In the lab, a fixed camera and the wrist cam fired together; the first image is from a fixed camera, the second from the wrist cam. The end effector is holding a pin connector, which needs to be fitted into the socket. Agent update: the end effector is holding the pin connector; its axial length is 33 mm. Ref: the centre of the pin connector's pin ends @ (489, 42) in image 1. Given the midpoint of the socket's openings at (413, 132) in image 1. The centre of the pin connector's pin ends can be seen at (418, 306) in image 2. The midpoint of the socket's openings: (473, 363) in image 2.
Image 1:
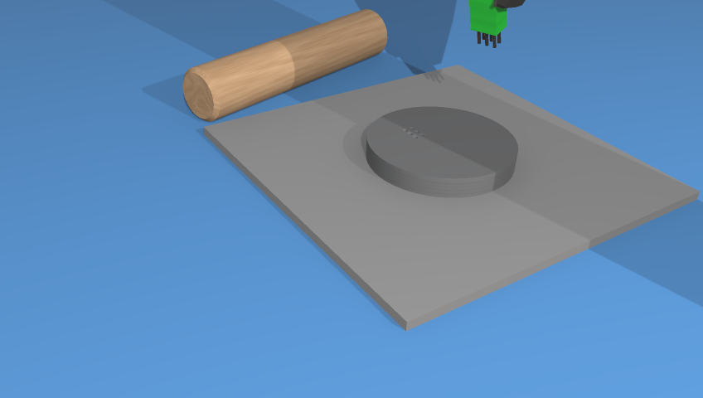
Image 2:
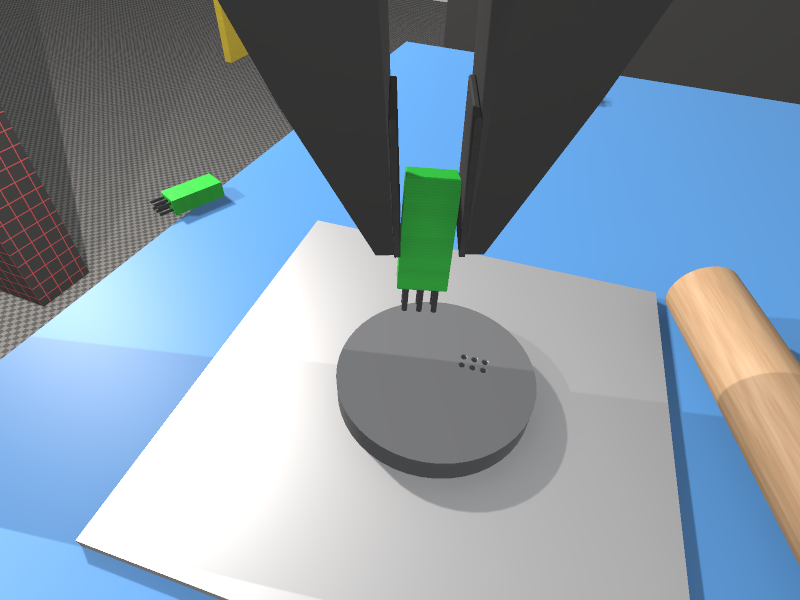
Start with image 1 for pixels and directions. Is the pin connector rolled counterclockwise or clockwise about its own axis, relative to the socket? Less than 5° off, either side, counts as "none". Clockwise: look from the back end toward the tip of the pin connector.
Counterclockwise
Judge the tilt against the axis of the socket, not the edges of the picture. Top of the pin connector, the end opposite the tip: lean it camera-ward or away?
Away
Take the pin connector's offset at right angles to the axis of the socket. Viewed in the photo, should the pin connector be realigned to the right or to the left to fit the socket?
Left
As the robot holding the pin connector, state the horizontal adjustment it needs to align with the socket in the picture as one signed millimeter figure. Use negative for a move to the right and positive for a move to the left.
+26.4 mm
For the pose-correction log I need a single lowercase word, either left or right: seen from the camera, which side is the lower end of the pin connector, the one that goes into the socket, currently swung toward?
right
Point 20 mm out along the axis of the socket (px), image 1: (417, 89)
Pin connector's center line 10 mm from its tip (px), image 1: (488, 20)
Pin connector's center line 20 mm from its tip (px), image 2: (426, 229)
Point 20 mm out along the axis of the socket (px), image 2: (483, 321)
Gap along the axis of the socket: 41.5 mm
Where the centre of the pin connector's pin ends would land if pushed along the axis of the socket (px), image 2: (409, 404)
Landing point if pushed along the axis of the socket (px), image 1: (475, 135)
